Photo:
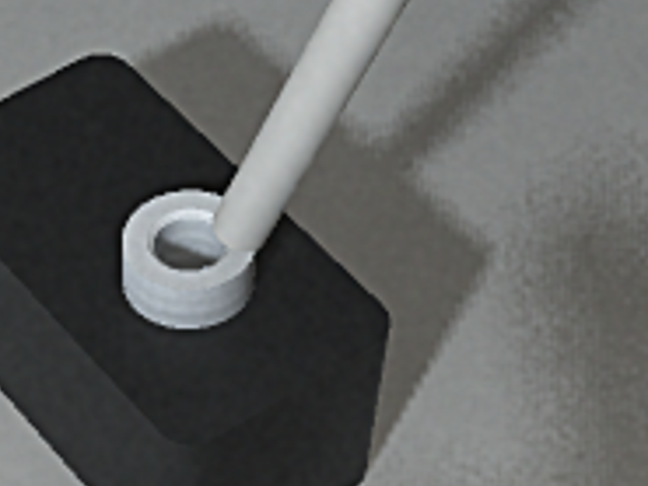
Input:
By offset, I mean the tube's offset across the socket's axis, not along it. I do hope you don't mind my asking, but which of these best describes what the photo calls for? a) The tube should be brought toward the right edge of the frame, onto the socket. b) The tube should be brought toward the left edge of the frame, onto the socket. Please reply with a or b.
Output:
b
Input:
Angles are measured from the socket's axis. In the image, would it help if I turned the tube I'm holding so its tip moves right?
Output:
Yes
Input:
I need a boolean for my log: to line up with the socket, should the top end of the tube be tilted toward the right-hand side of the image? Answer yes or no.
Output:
no
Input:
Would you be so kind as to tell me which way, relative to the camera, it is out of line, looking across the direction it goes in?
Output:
Toward the camera
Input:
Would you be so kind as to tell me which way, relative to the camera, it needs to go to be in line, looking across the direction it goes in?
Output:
Away from the camera
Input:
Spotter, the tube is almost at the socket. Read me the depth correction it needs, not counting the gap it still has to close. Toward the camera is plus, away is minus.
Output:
-3 mm
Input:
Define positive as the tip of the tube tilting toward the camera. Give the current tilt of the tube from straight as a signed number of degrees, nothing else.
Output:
-3
